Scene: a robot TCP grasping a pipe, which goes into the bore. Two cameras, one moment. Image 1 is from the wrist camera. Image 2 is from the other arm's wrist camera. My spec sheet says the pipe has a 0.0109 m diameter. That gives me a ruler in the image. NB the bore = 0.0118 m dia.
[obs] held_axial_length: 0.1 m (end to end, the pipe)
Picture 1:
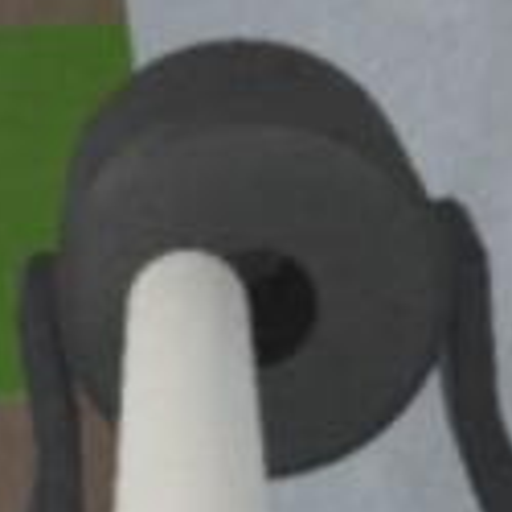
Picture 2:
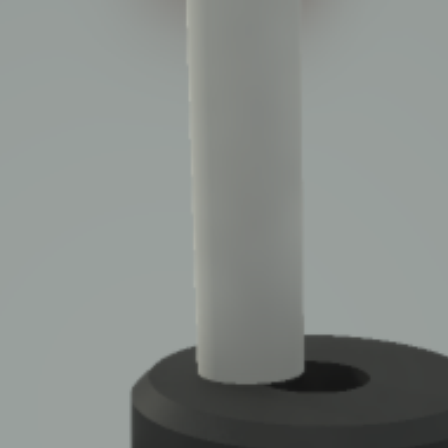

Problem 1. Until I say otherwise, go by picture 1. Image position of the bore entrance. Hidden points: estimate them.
(255, 309)

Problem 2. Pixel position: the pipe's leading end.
(187, 308)

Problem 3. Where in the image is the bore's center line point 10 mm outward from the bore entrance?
(262, 343)

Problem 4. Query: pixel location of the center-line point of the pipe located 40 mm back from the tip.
(190, 458)

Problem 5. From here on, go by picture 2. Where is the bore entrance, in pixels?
(312, 376)

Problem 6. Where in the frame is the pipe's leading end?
(250, 370)

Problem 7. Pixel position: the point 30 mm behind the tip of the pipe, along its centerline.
(244, 69)

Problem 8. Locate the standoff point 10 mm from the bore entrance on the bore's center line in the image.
(314, 280)

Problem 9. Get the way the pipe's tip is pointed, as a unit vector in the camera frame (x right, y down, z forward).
[0.04, 0.96, 0.28]

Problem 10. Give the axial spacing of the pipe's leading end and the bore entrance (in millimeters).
0.4 mm

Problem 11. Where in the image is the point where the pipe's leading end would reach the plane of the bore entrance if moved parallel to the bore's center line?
(250, 373)

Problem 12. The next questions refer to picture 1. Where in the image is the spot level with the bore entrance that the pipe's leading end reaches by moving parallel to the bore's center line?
(187, 307)

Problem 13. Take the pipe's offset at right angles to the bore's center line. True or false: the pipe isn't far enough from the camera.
True

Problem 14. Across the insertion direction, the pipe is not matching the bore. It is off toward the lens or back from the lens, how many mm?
Toward the lens, 1.3 mm.

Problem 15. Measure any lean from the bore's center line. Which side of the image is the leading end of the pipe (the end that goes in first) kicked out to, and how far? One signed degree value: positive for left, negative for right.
-2°

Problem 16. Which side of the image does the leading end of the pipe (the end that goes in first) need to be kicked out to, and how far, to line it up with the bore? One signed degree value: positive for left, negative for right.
2°

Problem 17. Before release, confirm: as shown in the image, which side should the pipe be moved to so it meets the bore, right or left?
Right

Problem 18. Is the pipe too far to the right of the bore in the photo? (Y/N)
N

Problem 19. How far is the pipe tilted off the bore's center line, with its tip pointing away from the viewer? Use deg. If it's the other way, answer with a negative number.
2

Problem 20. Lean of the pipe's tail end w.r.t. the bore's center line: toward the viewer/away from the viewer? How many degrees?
Toward, 2°

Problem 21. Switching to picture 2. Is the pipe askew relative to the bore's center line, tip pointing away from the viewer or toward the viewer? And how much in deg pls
Toward, 1°
